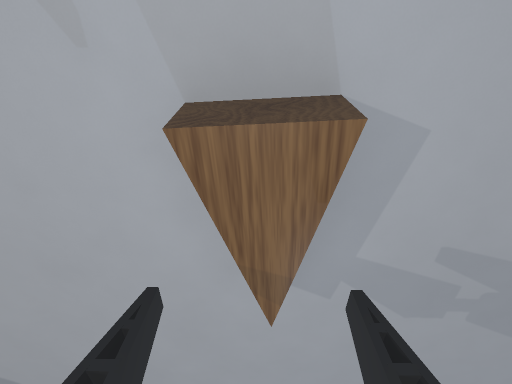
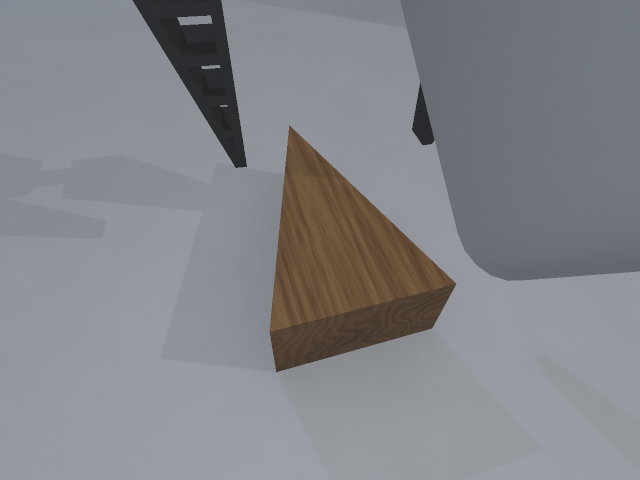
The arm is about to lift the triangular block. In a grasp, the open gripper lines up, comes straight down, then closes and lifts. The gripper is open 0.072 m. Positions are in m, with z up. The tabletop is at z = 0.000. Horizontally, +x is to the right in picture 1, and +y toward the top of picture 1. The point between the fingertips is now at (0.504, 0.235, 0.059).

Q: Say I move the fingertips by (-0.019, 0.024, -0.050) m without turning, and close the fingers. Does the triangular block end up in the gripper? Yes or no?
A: No
